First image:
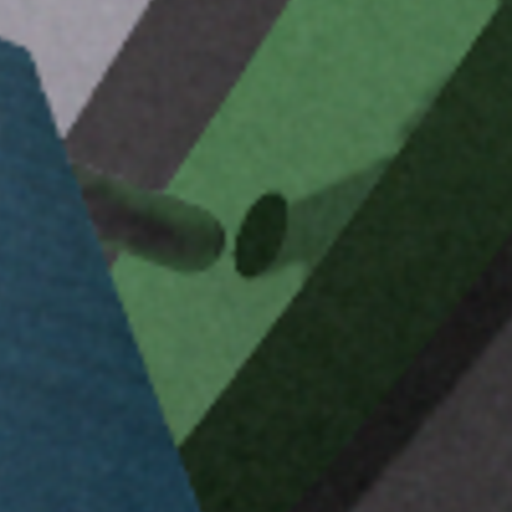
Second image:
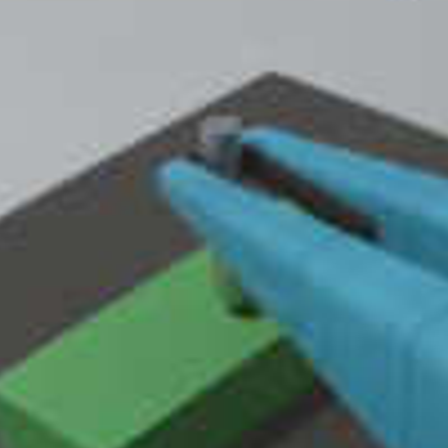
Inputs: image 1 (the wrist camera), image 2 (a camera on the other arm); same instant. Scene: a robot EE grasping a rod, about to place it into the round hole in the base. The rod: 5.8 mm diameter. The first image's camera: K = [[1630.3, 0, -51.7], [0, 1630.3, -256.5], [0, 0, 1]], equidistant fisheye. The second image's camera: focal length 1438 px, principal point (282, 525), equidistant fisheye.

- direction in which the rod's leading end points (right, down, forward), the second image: [0.04, 0.71, 0.70]
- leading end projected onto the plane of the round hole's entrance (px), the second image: (234, 312)
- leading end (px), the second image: (233, 301)
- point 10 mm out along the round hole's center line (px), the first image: (160, 198)
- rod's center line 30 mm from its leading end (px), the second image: (222, 140)
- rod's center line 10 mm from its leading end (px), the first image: (117, 213)

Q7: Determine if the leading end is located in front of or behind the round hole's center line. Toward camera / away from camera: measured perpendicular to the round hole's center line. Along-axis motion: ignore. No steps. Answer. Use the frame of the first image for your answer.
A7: behind

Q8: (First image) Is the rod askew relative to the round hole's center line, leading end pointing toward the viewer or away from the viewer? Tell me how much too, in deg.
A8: 0°
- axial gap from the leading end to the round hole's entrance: 2 mm
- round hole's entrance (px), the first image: (260, 234)
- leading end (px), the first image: (218, 249)
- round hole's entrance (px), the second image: (250, 305)
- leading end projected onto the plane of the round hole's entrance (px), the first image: (239, 257)
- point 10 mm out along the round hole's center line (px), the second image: (247, 255)
